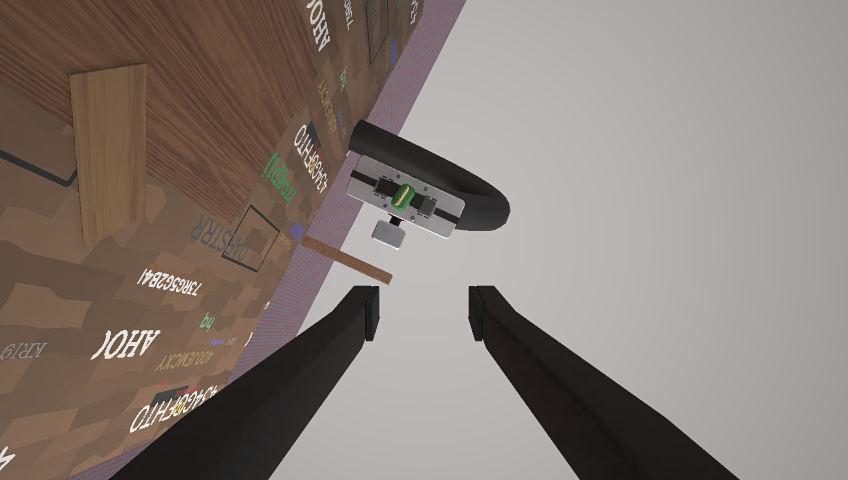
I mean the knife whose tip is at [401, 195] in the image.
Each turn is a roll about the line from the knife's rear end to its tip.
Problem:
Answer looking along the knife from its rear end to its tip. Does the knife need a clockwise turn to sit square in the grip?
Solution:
Yes
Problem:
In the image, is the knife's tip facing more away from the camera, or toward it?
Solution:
Toward
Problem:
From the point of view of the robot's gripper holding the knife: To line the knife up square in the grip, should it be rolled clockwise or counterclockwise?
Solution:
Clockwise
